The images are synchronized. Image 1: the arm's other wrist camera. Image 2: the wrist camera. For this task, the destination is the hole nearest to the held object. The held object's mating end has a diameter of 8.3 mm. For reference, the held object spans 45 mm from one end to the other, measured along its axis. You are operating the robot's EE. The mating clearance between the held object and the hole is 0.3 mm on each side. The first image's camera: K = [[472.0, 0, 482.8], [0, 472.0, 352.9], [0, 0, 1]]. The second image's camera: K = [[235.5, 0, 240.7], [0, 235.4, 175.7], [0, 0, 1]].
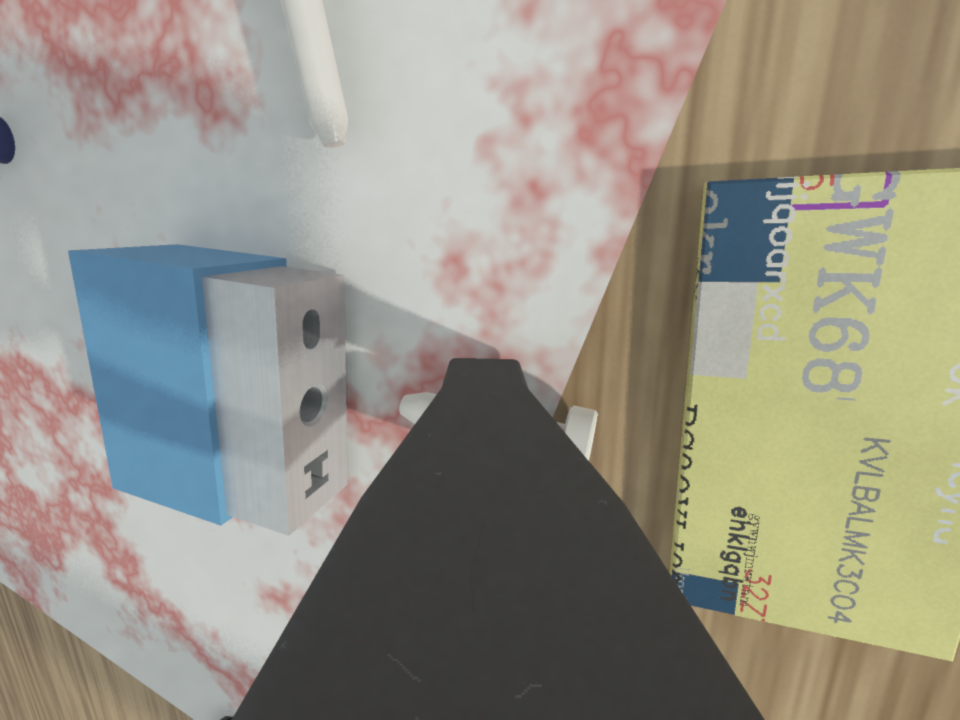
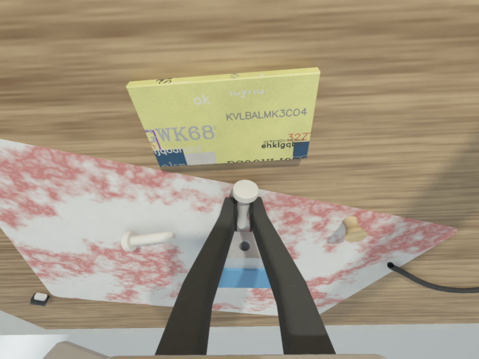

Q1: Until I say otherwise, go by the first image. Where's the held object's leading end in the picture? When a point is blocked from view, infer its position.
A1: [404, 404]
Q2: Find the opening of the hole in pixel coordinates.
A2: [314, 405]
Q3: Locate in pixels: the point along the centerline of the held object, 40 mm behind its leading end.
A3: [568, 444]
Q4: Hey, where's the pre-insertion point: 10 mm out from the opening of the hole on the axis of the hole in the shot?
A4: [348, 413]
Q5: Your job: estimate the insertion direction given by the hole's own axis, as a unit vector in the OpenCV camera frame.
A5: [-0.94, -0.16, 0.29]
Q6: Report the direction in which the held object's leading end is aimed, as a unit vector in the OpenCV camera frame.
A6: [-0.94, -0.19, 0.28]
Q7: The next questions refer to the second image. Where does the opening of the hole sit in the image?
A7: [244, 245]
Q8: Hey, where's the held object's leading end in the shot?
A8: [241, 226]
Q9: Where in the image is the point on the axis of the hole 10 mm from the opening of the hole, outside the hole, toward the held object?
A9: [245, 239]
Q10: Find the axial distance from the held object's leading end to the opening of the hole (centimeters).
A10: 2.31 cm
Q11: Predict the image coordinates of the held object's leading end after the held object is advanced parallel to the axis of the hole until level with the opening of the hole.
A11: [240, 241]
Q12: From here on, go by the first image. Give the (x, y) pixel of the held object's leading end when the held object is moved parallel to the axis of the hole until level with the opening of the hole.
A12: [323, 387]
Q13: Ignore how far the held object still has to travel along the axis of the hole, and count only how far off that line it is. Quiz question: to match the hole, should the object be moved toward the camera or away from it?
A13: Toward it
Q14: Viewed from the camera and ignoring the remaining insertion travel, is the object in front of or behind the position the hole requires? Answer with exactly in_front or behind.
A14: behind
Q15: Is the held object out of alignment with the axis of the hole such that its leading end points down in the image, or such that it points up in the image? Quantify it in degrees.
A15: Up, 1.2 deg
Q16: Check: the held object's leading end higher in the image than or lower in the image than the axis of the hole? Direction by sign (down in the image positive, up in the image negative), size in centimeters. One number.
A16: -0.49
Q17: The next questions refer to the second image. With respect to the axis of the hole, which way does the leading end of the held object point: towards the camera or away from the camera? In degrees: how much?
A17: Towards, 0.4 deg
